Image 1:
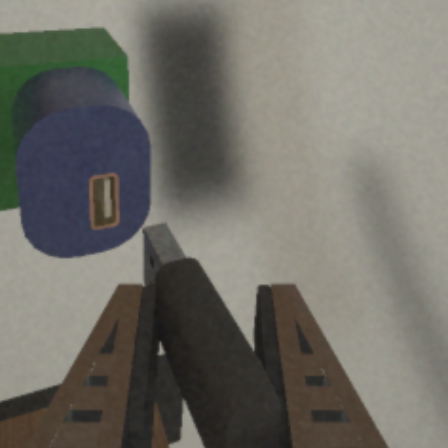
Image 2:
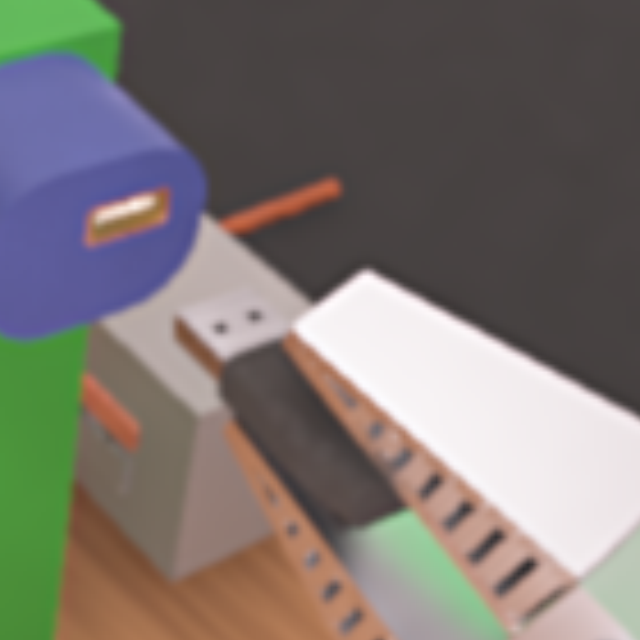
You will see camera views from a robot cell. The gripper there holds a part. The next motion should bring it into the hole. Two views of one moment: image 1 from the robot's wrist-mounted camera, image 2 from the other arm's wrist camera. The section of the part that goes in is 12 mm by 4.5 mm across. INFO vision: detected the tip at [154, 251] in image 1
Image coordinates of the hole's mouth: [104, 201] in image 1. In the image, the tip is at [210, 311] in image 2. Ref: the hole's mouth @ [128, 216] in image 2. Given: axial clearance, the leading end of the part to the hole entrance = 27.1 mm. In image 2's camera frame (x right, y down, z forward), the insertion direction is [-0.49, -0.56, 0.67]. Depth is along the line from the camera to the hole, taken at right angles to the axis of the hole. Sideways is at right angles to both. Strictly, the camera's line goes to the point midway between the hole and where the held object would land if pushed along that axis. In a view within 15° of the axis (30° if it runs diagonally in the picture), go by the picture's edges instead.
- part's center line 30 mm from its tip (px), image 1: [222, 385]
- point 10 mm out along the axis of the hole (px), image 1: [113, 226]
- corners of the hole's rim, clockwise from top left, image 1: [92, 179], [114, 175], [115, 222], [94, 227]
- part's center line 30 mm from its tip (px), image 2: [352, 449]
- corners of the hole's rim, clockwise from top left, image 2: [92, 213], [166, 191], [162, 219], [89, 241]
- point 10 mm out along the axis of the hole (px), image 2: [166, 255]
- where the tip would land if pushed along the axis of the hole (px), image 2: [102, 201]
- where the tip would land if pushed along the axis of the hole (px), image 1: [122, 180]
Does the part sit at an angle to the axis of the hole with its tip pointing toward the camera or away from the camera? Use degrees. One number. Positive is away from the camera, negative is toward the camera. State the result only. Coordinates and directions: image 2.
1
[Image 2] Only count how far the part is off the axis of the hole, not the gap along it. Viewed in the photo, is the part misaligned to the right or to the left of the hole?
Left
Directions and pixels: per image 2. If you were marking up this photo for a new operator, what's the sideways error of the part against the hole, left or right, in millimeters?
Left, 1.1 mm
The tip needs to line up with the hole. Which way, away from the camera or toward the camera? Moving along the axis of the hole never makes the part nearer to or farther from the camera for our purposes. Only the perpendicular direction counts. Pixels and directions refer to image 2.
away
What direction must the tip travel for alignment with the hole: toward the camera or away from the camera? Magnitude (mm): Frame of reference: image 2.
away, 6.2 mm
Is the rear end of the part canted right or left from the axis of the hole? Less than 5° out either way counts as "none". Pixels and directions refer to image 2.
none
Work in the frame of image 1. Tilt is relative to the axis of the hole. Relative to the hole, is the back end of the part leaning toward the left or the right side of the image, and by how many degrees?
Toward the right side, 2 degrees
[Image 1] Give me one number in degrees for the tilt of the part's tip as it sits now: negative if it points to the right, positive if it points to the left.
+2°
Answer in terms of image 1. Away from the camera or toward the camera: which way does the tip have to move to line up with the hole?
away
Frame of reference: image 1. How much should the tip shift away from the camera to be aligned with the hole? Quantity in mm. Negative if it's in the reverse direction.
3.3
